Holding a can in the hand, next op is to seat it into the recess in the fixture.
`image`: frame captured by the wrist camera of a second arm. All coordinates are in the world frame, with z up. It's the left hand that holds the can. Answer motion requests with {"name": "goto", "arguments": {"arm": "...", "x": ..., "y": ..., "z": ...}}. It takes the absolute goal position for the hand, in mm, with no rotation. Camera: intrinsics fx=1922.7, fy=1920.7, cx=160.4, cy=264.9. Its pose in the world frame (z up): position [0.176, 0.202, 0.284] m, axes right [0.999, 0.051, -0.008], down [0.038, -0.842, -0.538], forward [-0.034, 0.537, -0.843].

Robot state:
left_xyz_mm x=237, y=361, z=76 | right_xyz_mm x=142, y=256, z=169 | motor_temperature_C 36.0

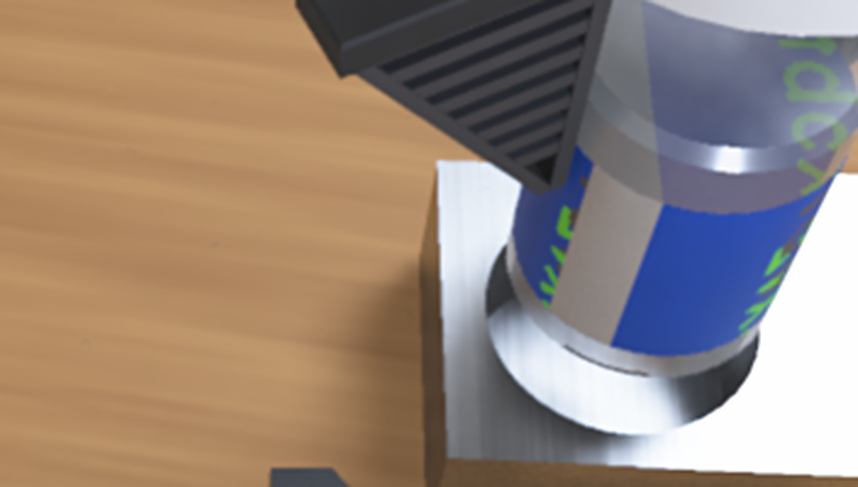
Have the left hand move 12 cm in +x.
{"name": "goto", "arguments": {"arm": "left", "x": 357, "y": 361, "z": 76}}
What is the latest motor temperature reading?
36.0 C
